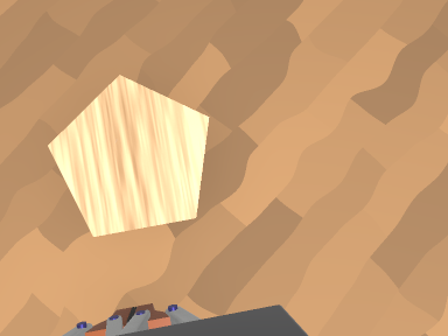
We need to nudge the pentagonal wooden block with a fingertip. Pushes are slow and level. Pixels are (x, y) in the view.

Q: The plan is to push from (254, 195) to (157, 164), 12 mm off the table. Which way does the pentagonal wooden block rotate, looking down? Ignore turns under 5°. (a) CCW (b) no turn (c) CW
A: b
